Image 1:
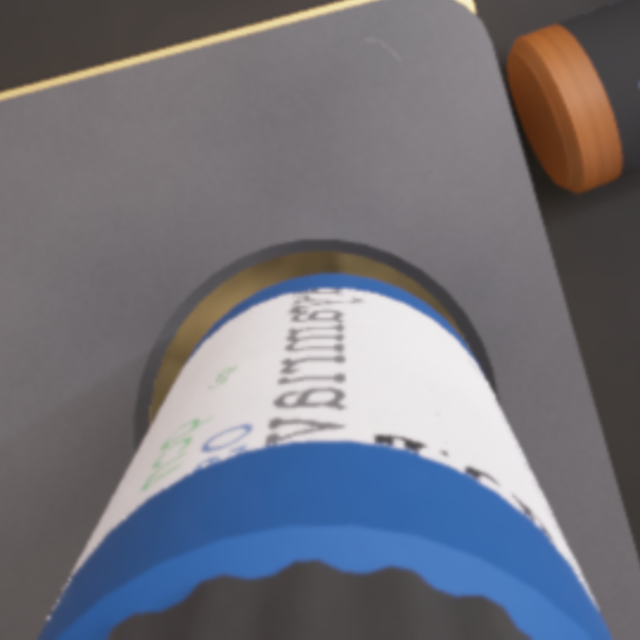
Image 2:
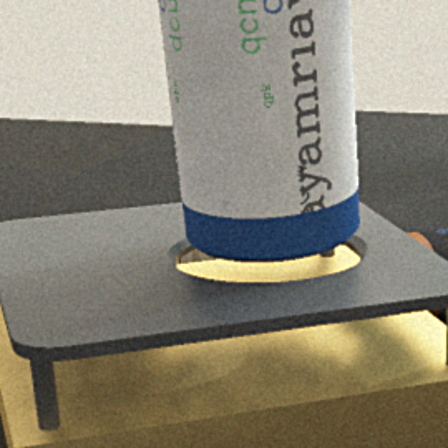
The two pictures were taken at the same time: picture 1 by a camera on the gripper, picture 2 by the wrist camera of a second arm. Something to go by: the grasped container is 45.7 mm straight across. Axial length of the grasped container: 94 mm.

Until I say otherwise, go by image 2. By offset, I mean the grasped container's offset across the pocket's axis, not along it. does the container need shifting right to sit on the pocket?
no
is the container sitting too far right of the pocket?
yes
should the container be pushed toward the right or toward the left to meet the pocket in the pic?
toward the left
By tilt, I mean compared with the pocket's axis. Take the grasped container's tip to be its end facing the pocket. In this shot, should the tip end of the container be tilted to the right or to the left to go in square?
It should be tilted to the left.
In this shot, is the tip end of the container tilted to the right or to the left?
It's tilted to the right.
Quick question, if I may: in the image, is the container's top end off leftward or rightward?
It is off 3° leftward.
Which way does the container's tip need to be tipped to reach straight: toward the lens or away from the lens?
Toward the lens, by 3°.
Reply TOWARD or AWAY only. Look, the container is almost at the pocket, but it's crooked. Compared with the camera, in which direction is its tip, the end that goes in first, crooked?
AWAY
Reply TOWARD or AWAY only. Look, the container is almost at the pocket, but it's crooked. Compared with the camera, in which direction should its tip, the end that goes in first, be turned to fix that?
TOWARD
